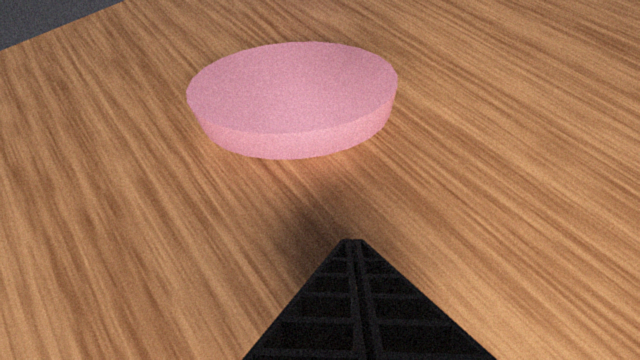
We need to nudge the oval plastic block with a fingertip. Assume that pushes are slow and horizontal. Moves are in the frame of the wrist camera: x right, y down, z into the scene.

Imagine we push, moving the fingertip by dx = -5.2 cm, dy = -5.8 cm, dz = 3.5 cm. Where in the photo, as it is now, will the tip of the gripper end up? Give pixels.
[255, 134]

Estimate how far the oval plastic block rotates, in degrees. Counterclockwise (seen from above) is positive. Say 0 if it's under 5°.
-17

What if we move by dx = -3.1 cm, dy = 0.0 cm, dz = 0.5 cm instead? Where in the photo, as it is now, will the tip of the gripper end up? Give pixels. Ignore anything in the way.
[285, 247]
